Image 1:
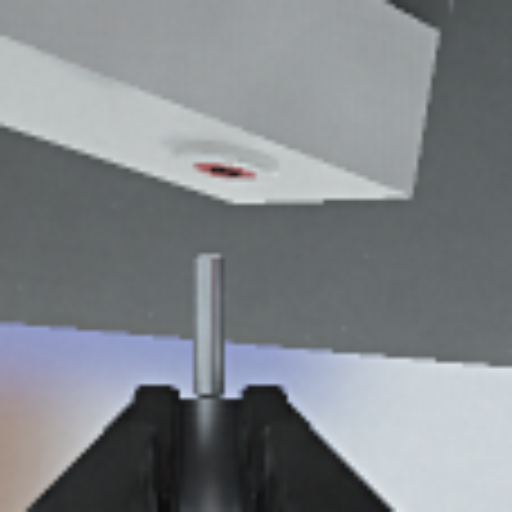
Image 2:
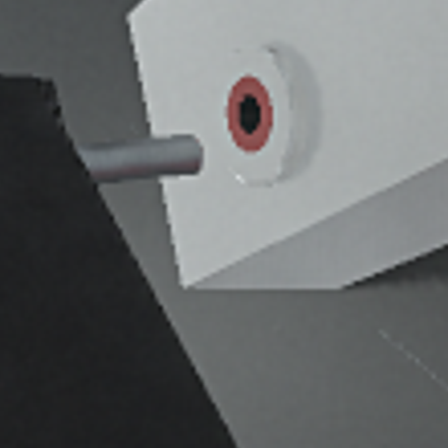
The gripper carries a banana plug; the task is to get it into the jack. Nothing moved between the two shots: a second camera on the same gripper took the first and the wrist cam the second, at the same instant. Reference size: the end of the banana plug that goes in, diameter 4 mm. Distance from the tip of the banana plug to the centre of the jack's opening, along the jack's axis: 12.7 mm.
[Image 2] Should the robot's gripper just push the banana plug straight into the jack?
No. Swing the banana plug's back end 8° toward the top of the picture and 6° to the near side, pivoting on its tip. Move the banana plug 4 mm toward the top of the picture and 9 mm to the far side. Then guide it straight in.
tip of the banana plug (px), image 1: [209, 255]
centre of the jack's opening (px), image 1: [224, 171]
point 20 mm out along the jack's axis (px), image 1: [200, 318]
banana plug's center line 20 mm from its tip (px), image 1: [209, 414]
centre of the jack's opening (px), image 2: [249, 114]
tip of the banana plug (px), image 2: [197, 153]
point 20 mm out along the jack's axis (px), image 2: [94, 103]
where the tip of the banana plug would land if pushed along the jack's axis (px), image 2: [299, 159]
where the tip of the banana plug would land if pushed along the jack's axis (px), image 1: [226, 155]
